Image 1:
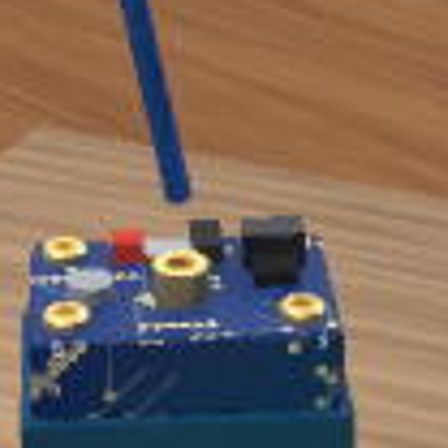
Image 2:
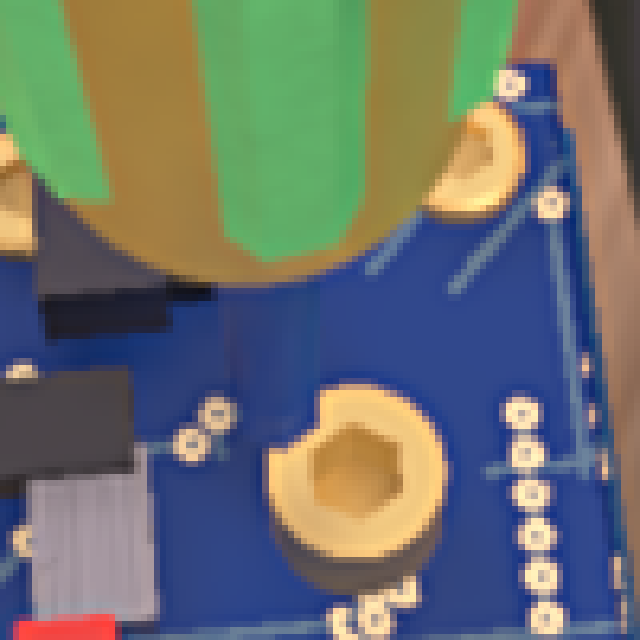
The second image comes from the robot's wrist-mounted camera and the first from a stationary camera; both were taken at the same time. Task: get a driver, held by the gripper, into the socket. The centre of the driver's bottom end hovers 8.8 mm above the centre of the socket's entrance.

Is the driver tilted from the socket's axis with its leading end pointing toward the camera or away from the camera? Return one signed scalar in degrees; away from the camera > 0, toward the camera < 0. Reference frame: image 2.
11
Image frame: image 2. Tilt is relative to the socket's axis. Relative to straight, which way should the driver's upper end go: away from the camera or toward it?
Its upper end should go away from the camera.
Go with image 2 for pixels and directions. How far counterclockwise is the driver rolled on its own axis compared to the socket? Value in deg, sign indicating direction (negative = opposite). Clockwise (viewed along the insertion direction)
0
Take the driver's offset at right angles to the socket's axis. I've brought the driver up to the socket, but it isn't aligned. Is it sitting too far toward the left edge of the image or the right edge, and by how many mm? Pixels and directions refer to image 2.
The left edge, 3 mm
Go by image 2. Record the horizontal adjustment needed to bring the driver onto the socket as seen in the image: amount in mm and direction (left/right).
3 mm right
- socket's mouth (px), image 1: [180, 263]
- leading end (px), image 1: [179, 199]
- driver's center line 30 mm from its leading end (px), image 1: [136, 13]
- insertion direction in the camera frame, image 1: [0.01, 0.92, 0.38]
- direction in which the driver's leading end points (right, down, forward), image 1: [0.20, 0.90, 0.38]
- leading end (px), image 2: [278, 409]
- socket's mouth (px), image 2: [356, 471]
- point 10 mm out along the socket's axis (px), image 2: [354, 395]
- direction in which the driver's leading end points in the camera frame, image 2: [-0.01, 0.37, 0.93]
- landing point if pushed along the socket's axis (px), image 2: [283, 475]
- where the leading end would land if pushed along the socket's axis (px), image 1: [180, 252]
